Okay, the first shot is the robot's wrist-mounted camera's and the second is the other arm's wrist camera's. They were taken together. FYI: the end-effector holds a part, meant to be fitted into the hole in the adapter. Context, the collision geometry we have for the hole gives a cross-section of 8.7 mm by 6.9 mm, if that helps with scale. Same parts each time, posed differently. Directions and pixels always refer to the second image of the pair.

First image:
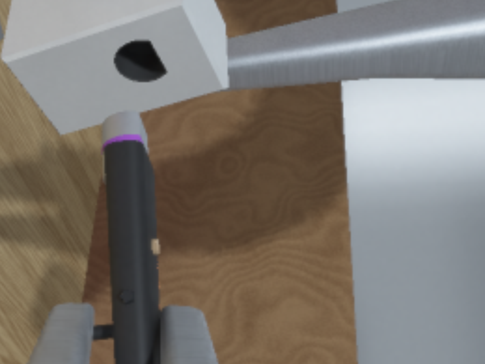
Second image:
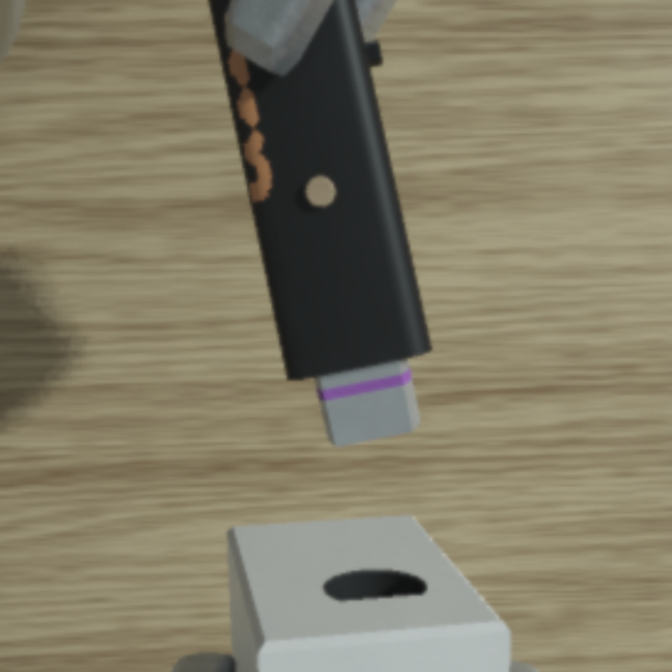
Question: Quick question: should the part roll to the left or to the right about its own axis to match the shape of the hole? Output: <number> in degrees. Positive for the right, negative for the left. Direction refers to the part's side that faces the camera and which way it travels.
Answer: 13

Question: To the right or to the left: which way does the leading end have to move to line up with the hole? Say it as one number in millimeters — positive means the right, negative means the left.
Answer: 0
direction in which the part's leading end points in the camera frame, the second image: [0.20, 0.93, 0.32]

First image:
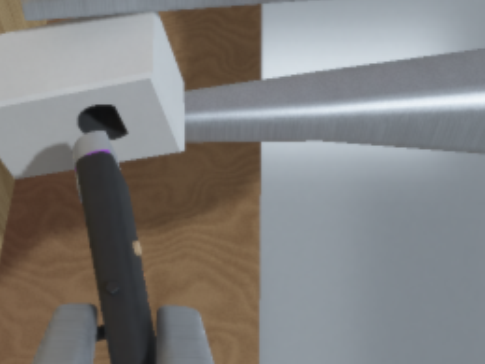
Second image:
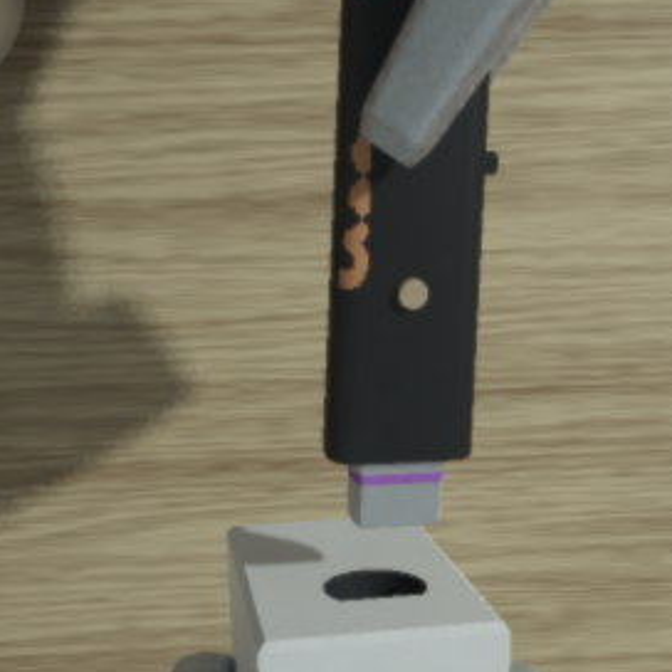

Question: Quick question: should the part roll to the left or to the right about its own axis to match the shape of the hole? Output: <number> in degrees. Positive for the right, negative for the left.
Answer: 2

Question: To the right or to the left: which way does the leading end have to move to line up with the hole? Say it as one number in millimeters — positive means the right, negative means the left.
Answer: -2
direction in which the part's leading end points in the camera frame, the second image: [-0.04, 0.89, 0.46]

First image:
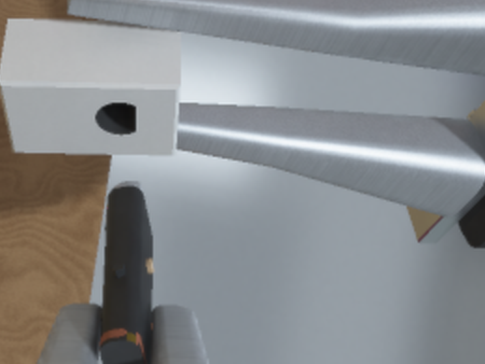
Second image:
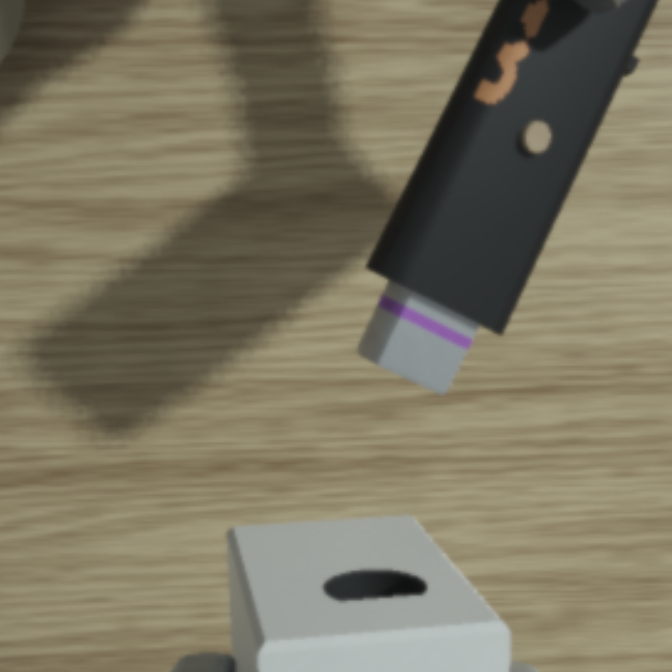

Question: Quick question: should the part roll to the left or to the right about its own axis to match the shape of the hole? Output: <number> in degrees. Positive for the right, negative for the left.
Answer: -11

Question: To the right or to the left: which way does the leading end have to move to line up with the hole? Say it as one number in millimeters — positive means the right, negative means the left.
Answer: -2
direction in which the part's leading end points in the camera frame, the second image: [-0.44, 0.88, 0.18]

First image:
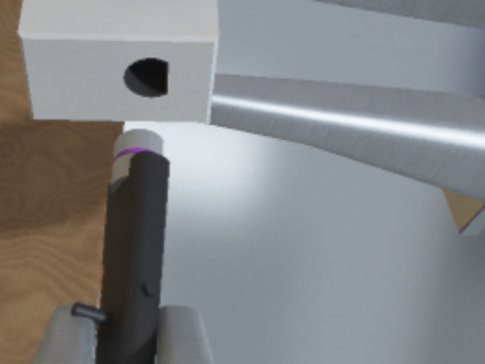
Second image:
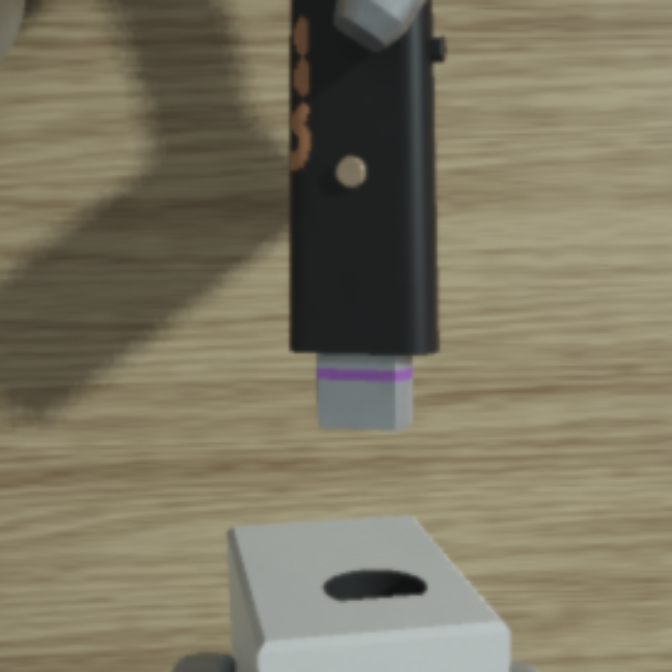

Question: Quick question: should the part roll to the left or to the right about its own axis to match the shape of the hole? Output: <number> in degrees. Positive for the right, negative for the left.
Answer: 28

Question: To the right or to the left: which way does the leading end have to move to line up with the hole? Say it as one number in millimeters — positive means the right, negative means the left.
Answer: 1
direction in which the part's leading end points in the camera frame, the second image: [0.00, 0.97, 0.26]
